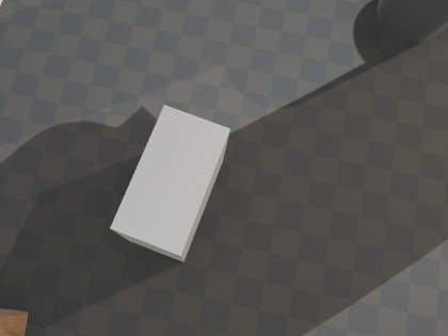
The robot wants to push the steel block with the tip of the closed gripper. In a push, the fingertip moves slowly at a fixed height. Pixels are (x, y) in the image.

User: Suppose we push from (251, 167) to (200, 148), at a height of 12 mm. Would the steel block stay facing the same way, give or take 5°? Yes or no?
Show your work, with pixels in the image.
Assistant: In the image, it goes mostly left.
The center of mass is at (174, 190). Projected to the push's height, it's at (176, 196).
The push's line passes above the center of mass.
Pushing left, above the center of mass, turns it counterclockwise.
Answer: No
